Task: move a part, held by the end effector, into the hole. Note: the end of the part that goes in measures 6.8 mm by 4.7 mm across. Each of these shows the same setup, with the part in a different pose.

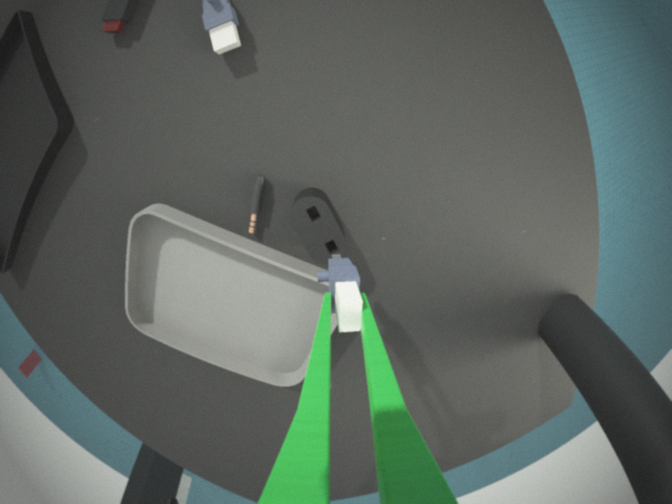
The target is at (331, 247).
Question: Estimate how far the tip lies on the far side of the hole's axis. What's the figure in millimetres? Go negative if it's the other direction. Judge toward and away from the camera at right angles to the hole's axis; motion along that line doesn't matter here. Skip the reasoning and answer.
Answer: 4
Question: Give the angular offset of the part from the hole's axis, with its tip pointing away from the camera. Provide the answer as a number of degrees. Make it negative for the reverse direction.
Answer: 1
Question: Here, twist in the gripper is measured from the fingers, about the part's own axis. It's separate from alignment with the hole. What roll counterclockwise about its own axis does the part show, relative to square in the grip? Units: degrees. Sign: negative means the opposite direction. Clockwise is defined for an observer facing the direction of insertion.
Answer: 0
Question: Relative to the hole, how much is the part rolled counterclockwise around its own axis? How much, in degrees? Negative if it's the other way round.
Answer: -27
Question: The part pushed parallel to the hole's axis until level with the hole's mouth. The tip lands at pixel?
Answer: (335, 253)
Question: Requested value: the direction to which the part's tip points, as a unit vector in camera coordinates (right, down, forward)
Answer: [-0.11, -0.39, 0.91]

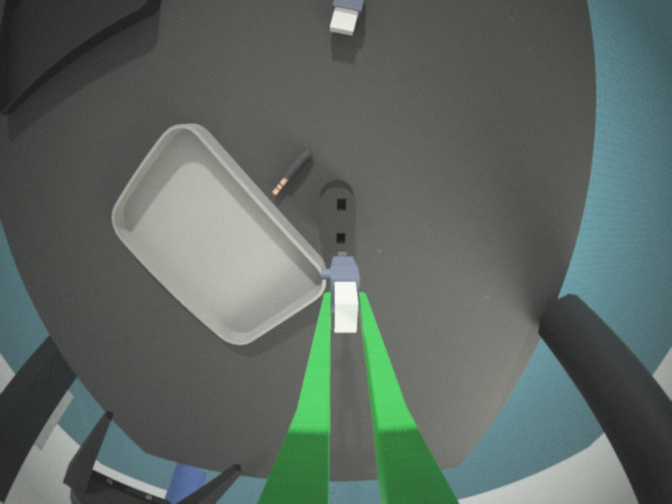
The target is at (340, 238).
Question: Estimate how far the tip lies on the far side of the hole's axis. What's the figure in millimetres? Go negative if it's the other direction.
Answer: 0
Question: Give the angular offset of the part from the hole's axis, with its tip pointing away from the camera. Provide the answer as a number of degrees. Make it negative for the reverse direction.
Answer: 0
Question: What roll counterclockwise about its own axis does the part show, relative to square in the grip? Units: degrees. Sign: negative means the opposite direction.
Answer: 0
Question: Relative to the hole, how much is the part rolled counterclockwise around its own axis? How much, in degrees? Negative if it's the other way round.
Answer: 0
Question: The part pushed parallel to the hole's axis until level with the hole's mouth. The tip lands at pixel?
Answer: (340, 238)
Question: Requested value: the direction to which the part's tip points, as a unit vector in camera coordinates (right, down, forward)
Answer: [-0.01, -0.43, 0.90]

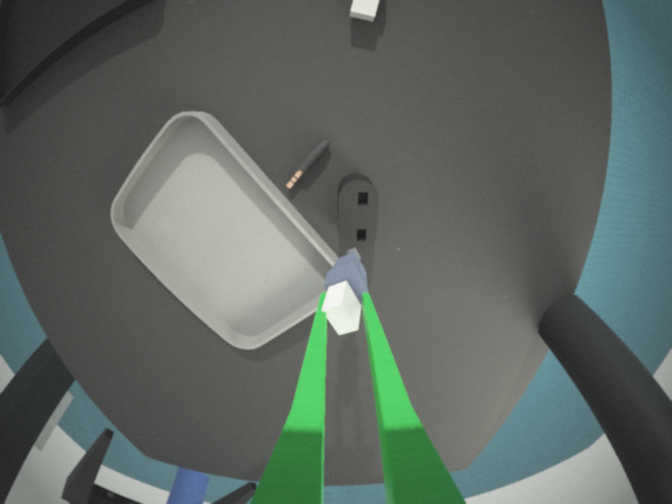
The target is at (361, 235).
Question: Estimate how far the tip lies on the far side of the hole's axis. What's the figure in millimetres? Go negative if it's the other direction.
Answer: 3
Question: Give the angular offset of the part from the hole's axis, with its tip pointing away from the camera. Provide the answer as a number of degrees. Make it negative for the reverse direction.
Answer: -2
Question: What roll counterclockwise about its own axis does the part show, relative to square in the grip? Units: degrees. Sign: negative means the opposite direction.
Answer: 29
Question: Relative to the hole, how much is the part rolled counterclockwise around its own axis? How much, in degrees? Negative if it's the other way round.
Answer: 29
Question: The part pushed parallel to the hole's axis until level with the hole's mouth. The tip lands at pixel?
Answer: (352, 242)
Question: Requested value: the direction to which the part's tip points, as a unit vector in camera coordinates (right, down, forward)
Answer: [0.16, -0.48, 0.86]

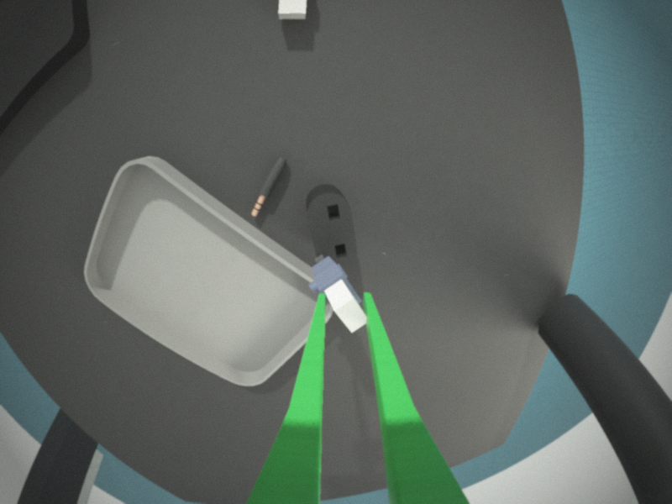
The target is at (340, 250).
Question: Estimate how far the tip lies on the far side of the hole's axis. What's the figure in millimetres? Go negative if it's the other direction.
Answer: 3
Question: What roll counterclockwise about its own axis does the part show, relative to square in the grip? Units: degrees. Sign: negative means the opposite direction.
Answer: 31
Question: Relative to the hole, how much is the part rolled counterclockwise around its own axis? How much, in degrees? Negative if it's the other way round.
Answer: 21
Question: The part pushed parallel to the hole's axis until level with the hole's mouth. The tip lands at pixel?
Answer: (321, 260)
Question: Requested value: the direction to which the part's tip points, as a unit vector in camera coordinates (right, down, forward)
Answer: [-0.27, -0.37, 0.89]

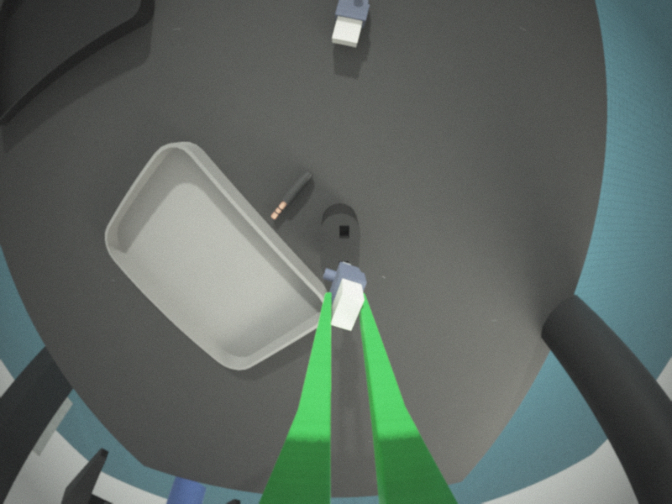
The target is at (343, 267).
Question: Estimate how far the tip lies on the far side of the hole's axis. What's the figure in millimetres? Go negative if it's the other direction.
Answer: -4
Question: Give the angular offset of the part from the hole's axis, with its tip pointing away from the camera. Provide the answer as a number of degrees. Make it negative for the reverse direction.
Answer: 8
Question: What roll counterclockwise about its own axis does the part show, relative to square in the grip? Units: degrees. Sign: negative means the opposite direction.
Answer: -19
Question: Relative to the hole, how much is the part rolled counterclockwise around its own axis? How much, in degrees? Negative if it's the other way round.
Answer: -19
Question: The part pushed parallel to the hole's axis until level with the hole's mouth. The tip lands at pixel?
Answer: (344, 260)
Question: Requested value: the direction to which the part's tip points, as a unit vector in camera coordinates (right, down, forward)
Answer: [0.01, -0.26, 0.96]

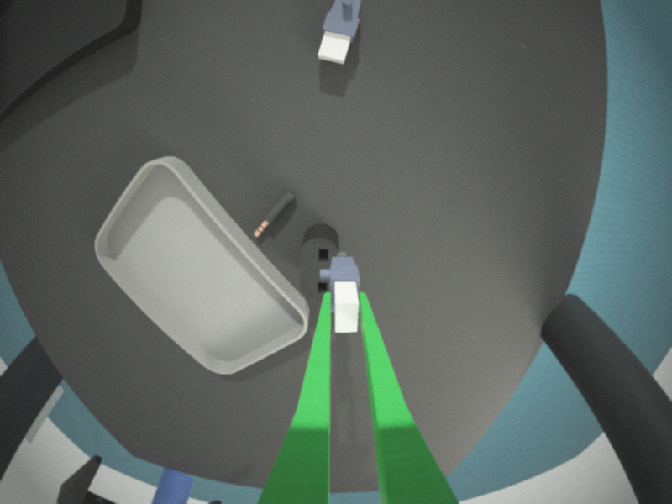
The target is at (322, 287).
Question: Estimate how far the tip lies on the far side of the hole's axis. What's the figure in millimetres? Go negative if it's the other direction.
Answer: -24
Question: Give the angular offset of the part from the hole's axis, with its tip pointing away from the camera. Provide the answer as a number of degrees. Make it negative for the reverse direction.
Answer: 1
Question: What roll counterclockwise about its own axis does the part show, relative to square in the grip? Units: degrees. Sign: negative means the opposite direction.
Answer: 0
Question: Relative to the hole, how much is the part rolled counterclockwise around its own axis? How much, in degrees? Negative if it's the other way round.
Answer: 2
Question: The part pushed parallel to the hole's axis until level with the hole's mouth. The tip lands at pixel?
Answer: (340, 252)
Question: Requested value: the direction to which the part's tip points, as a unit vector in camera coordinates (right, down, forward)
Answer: [-0.02, -0.42, 0.91]

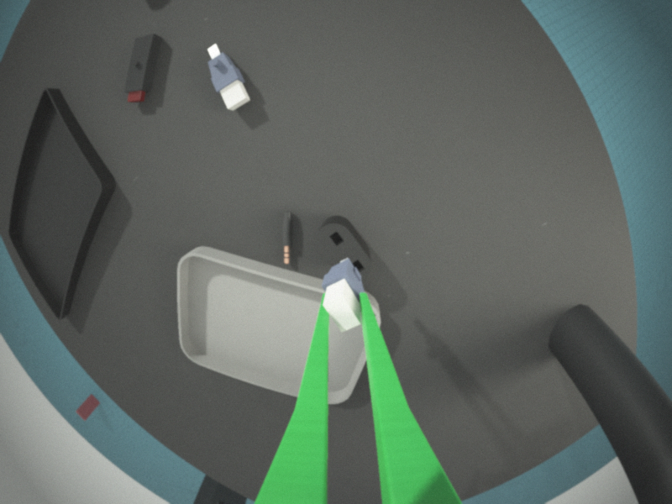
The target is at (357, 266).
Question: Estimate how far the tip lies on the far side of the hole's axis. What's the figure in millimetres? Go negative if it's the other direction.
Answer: -9
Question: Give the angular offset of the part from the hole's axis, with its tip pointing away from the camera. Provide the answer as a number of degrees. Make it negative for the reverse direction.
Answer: 0
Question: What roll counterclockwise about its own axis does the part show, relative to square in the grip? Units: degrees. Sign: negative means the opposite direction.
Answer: 31
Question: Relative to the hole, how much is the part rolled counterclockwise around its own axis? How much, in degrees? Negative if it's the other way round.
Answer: -6
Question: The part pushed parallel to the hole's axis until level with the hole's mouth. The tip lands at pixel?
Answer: (348, 252)
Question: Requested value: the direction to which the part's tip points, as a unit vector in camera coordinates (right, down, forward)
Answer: [0.07, -0.33, 0.94]

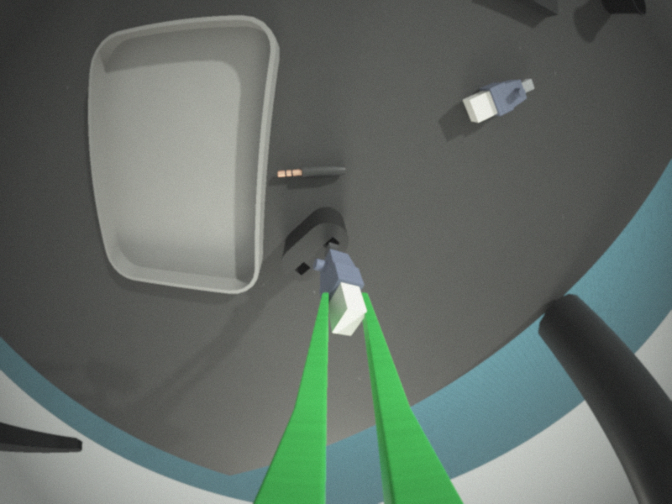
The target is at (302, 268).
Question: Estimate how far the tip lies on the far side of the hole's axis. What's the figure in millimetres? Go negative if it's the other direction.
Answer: -14
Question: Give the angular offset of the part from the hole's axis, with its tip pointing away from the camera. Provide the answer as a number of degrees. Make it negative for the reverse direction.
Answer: -5
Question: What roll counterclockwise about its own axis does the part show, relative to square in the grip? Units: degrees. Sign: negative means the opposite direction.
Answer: -24
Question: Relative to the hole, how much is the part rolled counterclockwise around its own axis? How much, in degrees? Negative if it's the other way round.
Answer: 23
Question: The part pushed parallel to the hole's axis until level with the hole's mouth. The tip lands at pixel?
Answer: (330, 246)
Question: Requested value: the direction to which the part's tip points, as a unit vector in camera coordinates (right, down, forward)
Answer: [-0.15, -0.56, 0.81]
